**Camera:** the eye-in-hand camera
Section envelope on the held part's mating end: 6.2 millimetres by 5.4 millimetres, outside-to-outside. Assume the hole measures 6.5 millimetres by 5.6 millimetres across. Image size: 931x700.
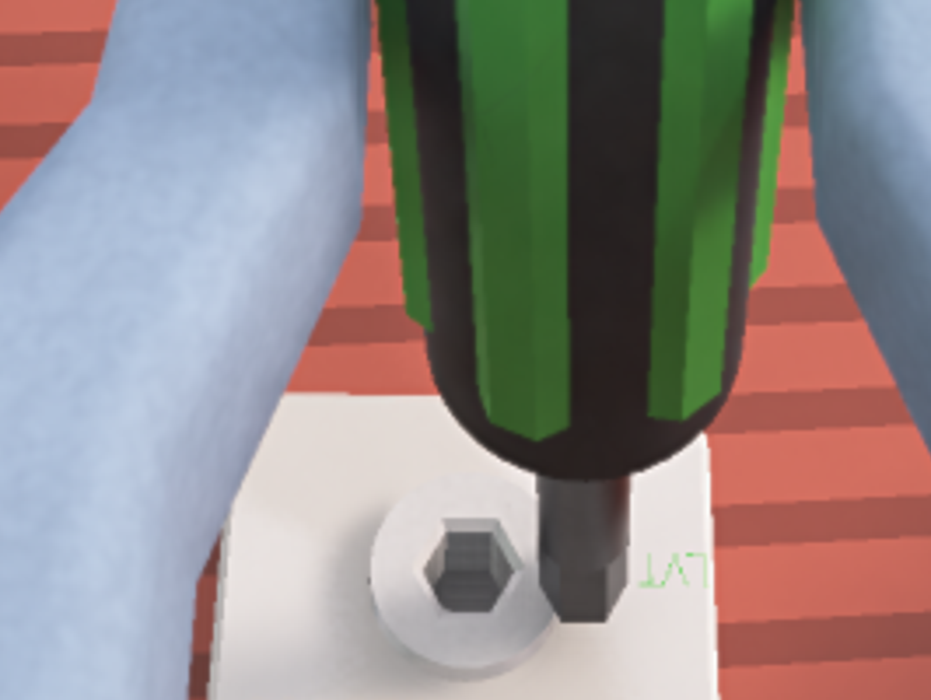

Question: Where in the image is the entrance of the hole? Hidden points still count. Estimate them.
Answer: (468, 567)
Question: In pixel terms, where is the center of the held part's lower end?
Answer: (583, 585)
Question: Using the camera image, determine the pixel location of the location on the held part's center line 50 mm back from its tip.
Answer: (584, 234)
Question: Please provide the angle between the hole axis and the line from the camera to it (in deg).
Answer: 22 deg
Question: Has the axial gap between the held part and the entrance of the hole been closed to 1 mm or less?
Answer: yes
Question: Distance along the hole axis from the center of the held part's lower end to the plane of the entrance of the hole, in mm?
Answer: 0 mm
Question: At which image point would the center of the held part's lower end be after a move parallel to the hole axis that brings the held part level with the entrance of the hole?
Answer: (583, 587)
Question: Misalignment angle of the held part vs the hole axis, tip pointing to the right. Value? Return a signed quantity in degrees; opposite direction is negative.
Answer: +3
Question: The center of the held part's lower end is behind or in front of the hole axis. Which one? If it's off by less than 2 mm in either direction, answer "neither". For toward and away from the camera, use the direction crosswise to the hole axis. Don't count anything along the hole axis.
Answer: neither
